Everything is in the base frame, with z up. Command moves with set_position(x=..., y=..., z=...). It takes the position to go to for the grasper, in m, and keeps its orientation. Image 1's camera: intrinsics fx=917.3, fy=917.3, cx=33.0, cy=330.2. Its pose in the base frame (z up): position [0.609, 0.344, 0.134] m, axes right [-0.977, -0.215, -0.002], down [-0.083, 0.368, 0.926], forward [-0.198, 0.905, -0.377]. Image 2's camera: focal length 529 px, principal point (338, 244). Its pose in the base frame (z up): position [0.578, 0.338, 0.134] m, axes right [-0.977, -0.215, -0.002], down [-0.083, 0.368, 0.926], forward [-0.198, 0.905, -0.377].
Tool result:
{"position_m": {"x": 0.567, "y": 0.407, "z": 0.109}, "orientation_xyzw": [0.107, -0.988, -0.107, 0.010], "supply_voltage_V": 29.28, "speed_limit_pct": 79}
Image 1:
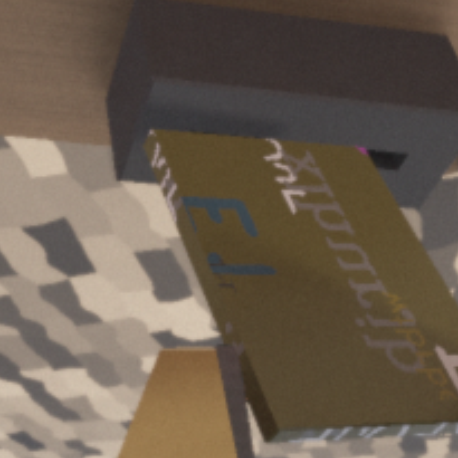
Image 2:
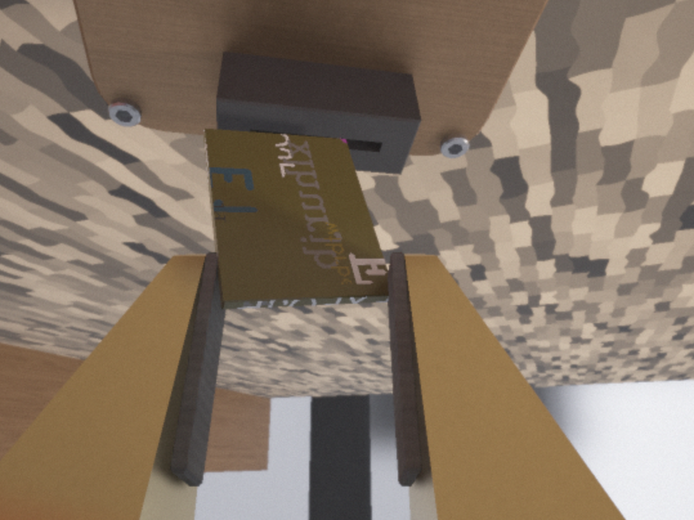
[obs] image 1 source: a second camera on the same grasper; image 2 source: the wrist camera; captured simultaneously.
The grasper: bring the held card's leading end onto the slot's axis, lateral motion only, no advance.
set_position(x=0.559, y=0.411, z=0.110)

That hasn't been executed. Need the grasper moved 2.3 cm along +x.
set_position(x=0.590, y=0.407, z=0.109)
